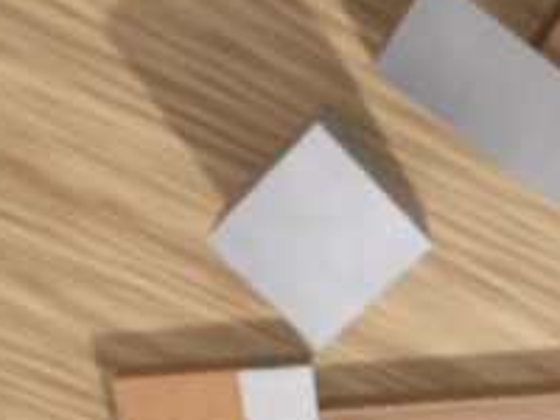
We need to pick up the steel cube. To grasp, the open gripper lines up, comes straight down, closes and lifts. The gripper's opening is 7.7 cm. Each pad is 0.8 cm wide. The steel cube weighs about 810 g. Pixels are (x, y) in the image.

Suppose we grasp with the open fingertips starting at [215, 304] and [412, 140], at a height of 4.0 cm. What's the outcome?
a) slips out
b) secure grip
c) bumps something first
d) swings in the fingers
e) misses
b
